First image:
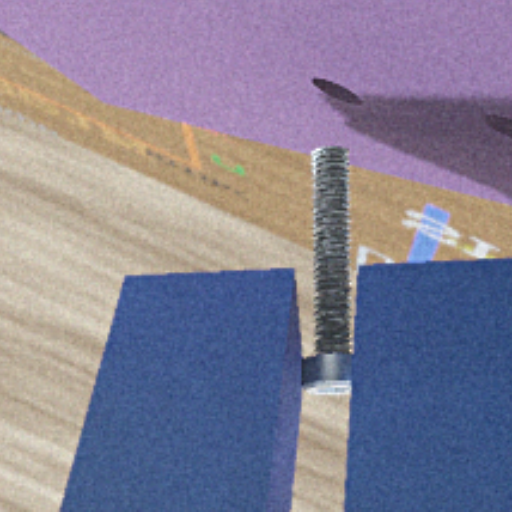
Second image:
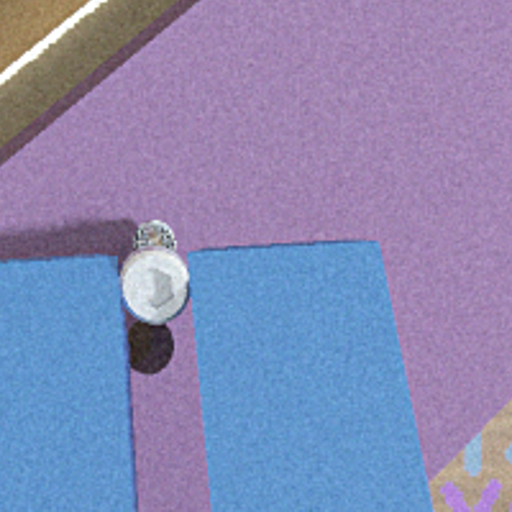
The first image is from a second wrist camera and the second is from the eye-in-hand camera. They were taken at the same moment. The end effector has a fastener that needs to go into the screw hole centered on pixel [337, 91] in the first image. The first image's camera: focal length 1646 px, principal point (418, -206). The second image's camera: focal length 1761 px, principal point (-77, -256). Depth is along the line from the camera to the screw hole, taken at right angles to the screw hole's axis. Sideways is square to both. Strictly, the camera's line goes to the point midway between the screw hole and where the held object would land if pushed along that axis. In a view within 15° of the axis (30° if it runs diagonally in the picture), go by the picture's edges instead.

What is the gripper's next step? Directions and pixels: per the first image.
Tilt the fastener's back end 25° to the left and 6° away from the viewer, pivoting on its tip. Move the fastener 1 mm to the left and 8 mm toward the viewer. Then push it straight in.
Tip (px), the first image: (330, 150)
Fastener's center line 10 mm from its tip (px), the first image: (332, 281)
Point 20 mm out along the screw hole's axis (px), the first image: (216, 352)
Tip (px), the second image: (154, 239)
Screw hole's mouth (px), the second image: (149, 346)
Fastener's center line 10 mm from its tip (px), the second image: (154, 265)
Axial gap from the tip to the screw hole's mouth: 2 mm
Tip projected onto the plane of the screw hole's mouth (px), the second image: (141, 235)
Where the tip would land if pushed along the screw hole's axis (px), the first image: (343, 122)
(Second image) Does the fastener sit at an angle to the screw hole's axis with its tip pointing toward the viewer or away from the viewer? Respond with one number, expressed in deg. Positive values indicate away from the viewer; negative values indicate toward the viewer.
23
